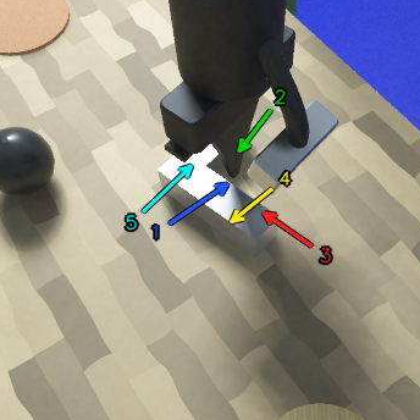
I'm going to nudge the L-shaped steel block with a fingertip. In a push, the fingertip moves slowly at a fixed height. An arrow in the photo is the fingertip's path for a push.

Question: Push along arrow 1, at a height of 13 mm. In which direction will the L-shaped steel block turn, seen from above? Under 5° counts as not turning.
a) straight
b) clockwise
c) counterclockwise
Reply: c
